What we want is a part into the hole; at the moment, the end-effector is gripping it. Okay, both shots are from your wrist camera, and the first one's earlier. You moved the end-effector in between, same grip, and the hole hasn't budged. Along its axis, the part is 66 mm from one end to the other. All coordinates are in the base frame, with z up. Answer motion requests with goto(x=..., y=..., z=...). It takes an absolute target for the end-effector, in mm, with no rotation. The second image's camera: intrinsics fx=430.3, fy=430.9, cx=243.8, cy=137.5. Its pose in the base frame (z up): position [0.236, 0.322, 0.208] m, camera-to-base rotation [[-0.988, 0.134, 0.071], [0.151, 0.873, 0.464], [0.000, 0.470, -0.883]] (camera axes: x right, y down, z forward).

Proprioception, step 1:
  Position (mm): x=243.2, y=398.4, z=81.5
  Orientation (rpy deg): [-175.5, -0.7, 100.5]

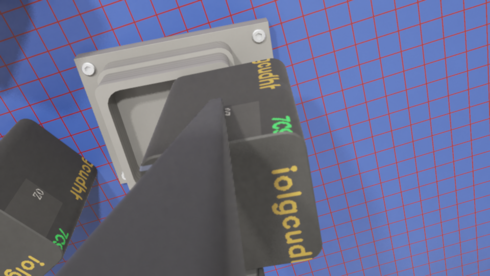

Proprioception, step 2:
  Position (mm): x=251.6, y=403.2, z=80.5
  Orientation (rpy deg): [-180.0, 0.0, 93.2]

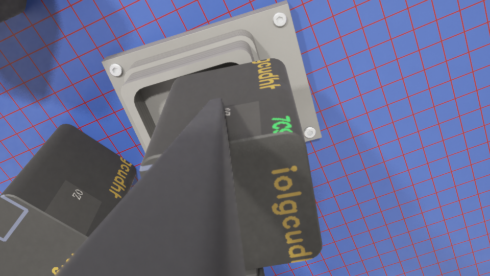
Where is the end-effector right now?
x=251.6, y=403.2, z=80.5
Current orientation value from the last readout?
[-180.0, 0.0, 93.2]
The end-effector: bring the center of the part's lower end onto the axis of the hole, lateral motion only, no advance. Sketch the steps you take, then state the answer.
Now at x=251.6, y=403.2, z=80.5
Move by x=15.8, y=2.4, z=0.0
x: 251.6 + 15.8 = 267.4
y: 403.2 + 2.4 = 405.6
z: 80.5 + 0.0 = 80.5
So: goto(x=267.4, y=405.6, z=80.5)
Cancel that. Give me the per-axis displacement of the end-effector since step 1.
x=8.4, y=4.8, z=-1.0
